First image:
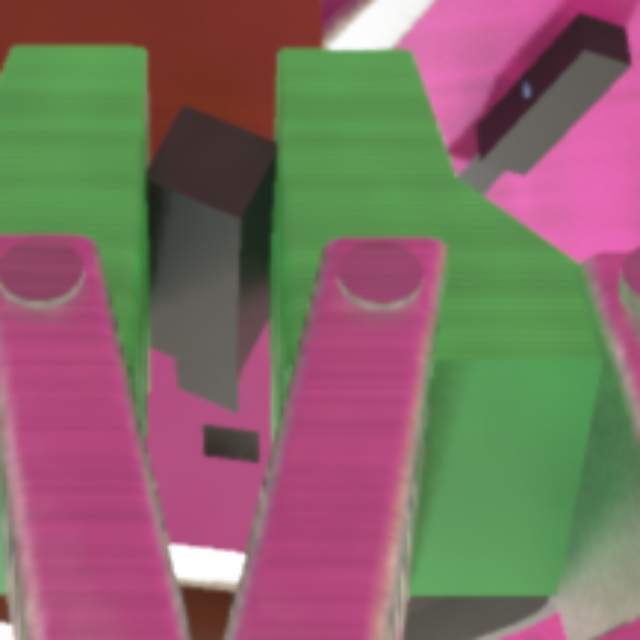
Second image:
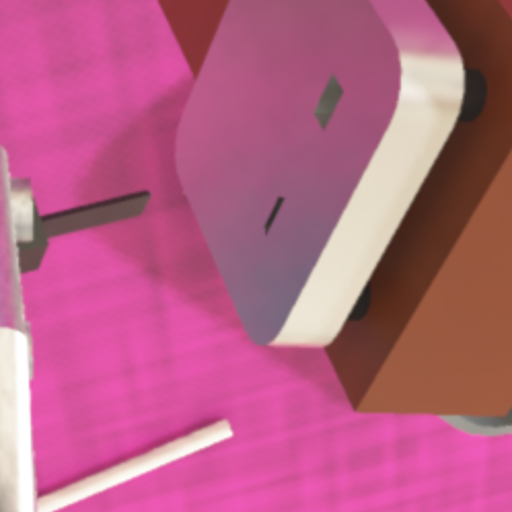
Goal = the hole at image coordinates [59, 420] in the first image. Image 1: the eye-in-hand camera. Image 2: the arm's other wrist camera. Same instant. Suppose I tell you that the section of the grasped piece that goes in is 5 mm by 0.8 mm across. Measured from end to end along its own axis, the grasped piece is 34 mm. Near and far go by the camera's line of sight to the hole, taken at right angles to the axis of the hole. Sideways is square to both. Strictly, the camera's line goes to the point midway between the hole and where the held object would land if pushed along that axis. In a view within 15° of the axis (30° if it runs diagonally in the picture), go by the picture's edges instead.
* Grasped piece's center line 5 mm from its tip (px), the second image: (94, 213)
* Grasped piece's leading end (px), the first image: (209, 396)

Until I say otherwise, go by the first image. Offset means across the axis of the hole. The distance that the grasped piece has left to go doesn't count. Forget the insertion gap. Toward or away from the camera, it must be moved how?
Away from the camera

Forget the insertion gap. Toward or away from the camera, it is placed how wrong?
Too much toward the camera
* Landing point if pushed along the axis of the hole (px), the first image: (143, 516)

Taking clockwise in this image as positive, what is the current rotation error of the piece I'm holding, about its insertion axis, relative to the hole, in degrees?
+24.8°

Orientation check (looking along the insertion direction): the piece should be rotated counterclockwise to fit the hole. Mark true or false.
True
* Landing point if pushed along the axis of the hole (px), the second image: (326, 212)
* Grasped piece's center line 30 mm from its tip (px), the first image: (211, 193)
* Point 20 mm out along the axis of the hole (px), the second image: (89, 202)
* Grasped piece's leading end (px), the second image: (145, 201)

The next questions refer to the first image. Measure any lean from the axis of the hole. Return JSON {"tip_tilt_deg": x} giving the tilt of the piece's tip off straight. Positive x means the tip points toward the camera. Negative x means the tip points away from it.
{"tip_tilt_deg": -12.8}
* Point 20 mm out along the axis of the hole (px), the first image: (121, 284)

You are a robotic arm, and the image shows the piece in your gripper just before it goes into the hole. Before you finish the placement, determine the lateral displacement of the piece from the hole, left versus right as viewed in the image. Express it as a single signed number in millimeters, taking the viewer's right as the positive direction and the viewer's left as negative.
+9.4 mm

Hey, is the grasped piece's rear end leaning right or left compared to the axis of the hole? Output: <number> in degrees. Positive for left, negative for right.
12.0

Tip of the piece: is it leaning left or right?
Right.
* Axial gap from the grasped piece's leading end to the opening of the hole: 18.7 mm
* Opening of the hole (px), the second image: (273, 214)
